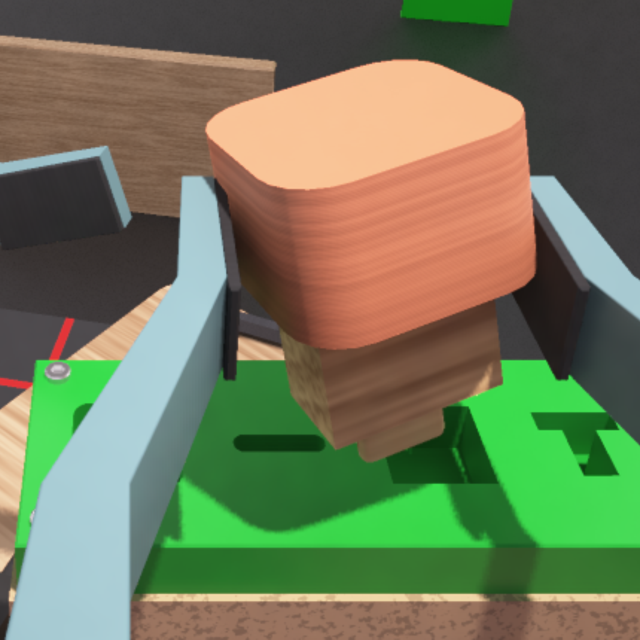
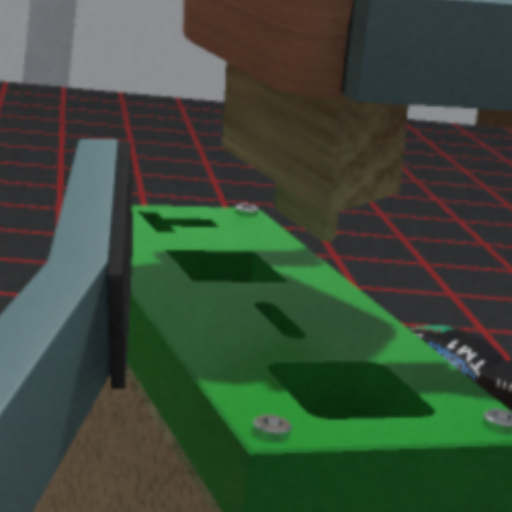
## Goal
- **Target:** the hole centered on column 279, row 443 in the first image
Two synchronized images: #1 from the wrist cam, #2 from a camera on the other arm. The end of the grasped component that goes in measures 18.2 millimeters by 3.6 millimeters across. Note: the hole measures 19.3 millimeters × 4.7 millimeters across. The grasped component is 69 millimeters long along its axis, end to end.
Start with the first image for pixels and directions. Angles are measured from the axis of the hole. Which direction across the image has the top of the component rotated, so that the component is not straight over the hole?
Left
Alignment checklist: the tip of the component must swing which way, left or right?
left
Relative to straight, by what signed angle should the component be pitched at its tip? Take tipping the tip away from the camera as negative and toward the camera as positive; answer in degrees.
-5°
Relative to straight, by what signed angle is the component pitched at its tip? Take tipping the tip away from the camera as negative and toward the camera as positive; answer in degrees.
+5°
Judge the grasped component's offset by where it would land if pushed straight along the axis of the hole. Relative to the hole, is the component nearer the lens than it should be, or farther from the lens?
Nearer
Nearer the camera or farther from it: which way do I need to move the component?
Farther from it.
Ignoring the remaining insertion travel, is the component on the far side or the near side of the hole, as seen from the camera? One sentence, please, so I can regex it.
It is on the near side.
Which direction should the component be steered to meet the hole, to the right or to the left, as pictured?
It should be steered to the left.
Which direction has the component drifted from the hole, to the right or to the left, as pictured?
It has drifted to the right.
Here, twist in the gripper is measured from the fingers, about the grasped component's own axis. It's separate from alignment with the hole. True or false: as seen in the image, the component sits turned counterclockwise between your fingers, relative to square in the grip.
True
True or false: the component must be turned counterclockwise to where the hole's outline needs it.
False
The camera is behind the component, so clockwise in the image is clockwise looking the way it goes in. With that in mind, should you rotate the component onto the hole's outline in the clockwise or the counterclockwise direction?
Rotate it in the clockwise direction.
